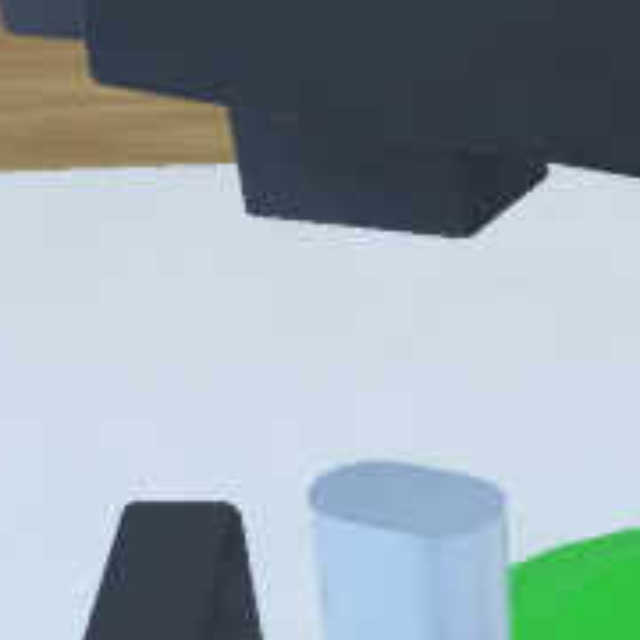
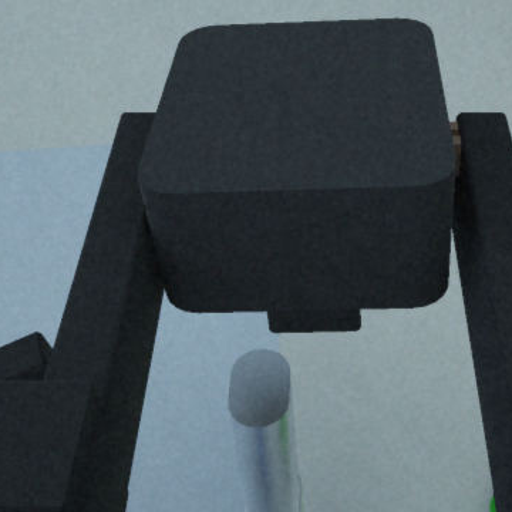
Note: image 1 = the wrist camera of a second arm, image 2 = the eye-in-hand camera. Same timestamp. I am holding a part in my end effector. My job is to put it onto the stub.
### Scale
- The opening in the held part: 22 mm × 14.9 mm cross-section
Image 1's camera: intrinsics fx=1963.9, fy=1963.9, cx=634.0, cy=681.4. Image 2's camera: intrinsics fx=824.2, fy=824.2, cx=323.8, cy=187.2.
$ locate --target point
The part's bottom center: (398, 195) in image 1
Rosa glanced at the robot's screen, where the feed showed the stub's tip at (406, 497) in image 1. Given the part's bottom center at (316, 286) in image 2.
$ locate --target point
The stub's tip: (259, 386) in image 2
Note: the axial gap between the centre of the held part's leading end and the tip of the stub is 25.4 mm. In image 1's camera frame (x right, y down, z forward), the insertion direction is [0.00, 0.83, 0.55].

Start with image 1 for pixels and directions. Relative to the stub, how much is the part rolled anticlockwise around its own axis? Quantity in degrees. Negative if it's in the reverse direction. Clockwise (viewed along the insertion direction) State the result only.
-1

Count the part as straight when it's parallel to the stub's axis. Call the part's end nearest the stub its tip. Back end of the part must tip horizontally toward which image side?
Right

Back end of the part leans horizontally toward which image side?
Left

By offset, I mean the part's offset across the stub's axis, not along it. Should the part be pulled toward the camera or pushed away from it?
pulled

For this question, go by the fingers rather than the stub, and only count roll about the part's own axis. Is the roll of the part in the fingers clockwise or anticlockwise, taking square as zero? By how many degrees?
Clockwise, 1 degree

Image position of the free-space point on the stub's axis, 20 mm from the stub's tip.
(392, 305)

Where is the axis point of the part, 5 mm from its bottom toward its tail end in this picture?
(392, 145)

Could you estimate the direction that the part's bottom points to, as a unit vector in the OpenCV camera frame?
[0.06, 0.83, 0.56]

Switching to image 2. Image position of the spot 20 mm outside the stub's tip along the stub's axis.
(252, 327)

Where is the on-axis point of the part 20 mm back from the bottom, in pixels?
(310, 211)

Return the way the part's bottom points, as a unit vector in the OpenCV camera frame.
[0.05, 0.78, 0.62]

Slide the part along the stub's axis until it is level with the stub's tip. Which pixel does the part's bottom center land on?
(319, 363)

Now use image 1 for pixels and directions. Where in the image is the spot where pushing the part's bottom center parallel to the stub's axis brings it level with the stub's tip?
(415, 432)

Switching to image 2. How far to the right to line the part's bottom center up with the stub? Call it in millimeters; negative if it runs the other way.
-13.5

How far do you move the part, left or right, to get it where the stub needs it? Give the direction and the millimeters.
13.5 mm left

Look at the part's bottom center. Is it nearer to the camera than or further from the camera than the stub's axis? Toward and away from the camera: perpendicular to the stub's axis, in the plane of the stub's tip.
Further
